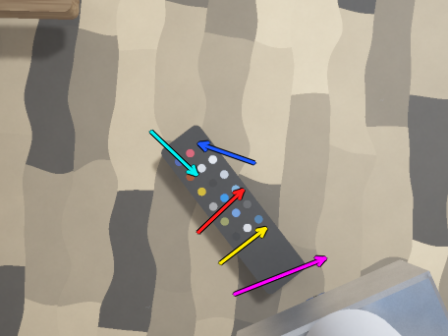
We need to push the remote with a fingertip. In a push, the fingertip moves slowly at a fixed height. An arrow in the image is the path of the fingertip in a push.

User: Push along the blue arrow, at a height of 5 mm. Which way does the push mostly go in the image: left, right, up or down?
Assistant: left

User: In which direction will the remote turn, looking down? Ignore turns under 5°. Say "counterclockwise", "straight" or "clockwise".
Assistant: counterclockwise
